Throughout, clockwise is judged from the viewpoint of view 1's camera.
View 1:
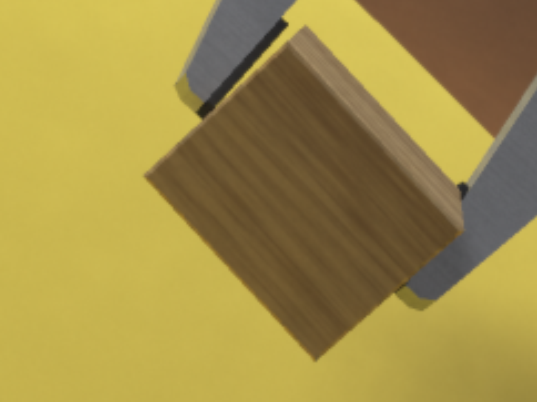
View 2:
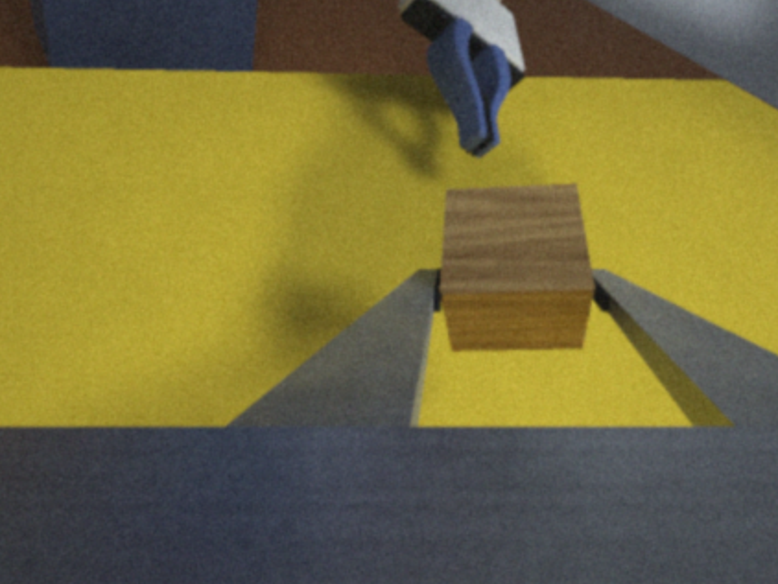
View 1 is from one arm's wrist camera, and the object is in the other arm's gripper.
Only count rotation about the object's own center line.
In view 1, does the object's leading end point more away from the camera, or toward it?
Toward

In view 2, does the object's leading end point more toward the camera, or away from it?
Away

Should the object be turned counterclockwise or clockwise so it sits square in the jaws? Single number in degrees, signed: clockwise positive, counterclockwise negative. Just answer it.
-5

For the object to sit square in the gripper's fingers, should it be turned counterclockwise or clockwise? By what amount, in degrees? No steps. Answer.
Counterclockwise, 5°
